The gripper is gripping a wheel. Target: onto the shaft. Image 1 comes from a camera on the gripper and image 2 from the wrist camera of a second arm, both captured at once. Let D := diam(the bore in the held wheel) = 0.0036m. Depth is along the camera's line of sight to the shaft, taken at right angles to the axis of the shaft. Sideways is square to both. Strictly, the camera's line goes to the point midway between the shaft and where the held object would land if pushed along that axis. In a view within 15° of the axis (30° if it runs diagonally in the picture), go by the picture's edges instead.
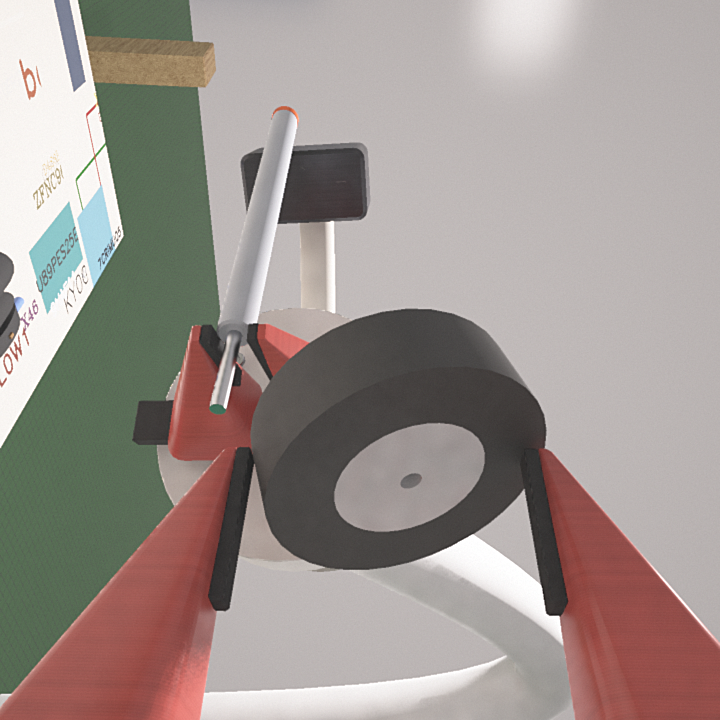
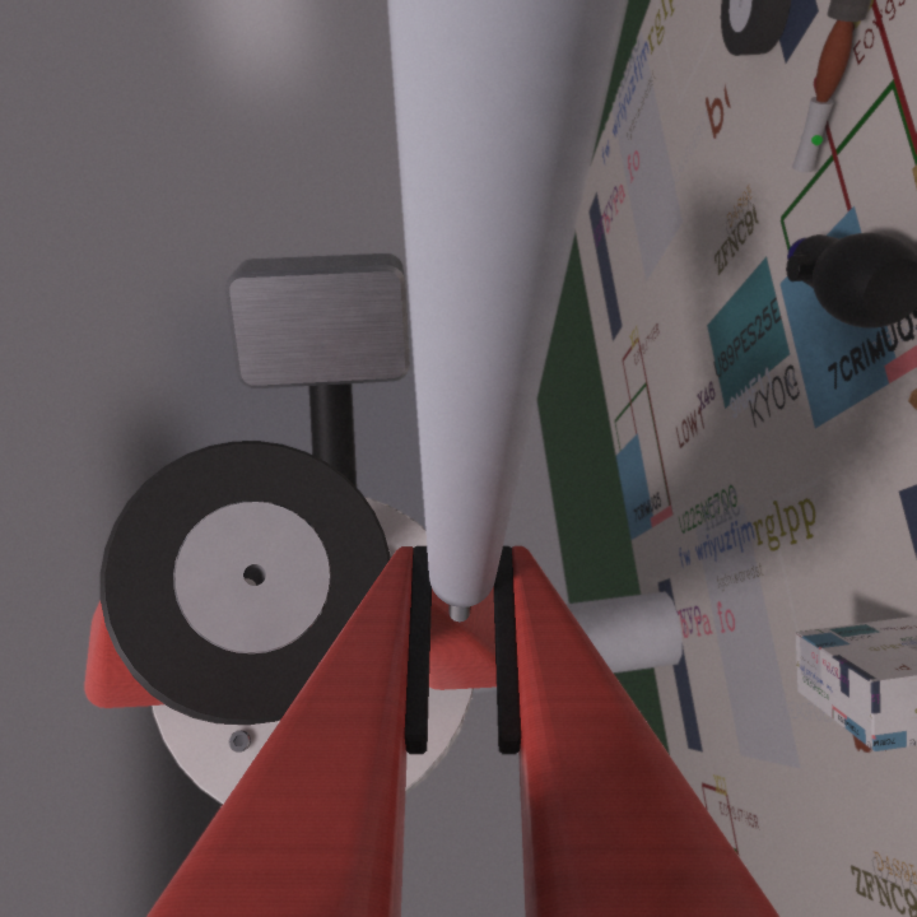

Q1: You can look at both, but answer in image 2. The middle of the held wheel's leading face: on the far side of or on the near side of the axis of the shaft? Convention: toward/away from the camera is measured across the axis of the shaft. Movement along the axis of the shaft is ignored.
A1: Far side
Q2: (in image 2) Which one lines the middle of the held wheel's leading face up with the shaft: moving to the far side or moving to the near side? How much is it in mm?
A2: Near side, 21.8 mm
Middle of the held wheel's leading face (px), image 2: [254, 575]
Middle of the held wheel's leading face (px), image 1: [382, 416]
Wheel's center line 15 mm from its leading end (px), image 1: [410, 480]
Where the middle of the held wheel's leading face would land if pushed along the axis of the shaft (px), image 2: [241, 559]
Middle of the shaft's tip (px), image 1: [217, 409]
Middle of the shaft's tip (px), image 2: [459, 610]
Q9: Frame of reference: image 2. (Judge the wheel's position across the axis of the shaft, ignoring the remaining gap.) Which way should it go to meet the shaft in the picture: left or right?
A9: Right
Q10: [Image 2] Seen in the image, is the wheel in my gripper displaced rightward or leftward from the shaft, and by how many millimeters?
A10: Leftward, 26.7 mm
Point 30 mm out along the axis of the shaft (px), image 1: [185, 547]
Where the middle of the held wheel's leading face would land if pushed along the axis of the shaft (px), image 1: [383, 377]
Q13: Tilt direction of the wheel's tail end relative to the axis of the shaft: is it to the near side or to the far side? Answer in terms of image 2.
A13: Far side
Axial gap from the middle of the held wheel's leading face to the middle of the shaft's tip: 9.4 mm
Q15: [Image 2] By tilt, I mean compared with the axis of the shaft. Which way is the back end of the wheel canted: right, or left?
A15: It's canted left.
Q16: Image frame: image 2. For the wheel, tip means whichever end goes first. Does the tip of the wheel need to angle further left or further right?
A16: Further left
